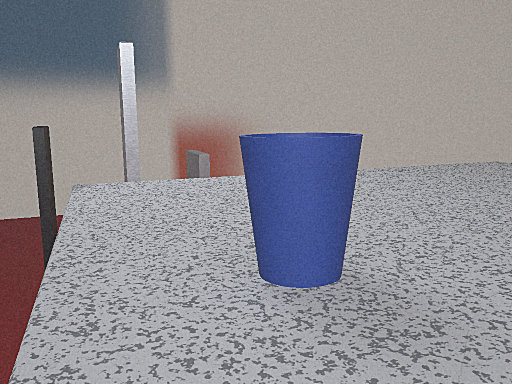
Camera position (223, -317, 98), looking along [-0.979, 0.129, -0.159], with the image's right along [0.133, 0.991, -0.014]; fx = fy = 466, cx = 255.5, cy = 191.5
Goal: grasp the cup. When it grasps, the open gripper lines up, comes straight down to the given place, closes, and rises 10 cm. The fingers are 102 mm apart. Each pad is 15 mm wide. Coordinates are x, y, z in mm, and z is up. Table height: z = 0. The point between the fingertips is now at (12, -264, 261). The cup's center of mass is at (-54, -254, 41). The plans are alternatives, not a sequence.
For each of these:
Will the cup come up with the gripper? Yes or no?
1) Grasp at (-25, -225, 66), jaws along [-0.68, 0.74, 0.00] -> No
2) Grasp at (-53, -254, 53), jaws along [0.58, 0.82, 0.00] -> Yes
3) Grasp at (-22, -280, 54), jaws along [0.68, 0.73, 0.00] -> No
